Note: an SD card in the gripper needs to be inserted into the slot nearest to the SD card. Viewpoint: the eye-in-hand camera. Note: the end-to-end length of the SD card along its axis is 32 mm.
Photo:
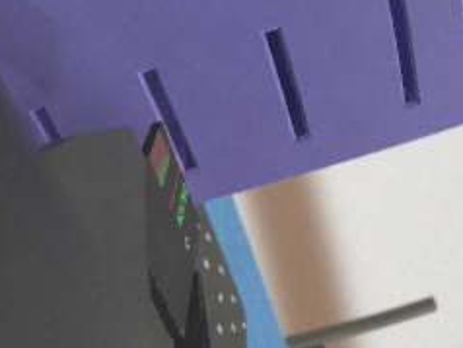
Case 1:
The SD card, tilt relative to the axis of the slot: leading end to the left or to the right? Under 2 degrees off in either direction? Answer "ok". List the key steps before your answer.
Leading end at [177, 175]
30 mm back along its center line: [153, 276]
If it were straight, that would be at [171, 293]
The difference has a component of 19.3 px to the left
At about 6.73 px/mm, that's 19.3 / 6.73 = 2.9 mm
Its tail end leans asin(2.9 / 30) = 6° that way, so its leading end points to the right
So: Right
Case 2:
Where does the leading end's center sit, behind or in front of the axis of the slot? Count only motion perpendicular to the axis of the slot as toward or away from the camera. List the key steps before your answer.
Leading end at [177, 175], slot at [169, 124]
Gap along the axis ≈ 7.3 mm
Pushed straight in, it lands at [178, 154]
Its miss has a component of 29.2 px away from the viewer
Scale that way ≈ 4.1 px/mm
Offset = 29.2 / 4.1 = 7.1 mm
So: Behind
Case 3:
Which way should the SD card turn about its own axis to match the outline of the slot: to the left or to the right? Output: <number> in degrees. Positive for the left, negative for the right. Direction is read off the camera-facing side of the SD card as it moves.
1
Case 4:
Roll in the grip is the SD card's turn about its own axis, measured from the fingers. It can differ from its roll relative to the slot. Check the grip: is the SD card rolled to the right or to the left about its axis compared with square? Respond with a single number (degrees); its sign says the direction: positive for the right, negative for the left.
0
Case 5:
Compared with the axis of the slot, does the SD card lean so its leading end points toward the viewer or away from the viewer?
Away
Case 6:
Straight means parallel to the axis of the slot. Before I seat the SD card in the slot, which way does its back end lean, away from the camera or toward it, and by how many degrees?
Toward the camera, by 6 degrees.
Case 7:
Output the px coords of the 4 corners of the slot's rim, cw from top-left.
[141, 74], [152, 70], [195, 168], [185, 171]
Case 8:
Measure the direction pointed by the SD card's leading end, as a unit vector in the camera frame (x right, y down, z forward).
[0.12, -0.43, 0.89]
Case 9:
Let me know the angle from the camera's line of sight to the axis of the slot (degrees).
31
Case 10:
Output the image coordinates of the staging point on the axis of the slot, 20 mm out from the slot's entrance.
[164, 185]
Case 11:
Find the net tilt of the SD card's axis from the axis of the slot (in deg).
8
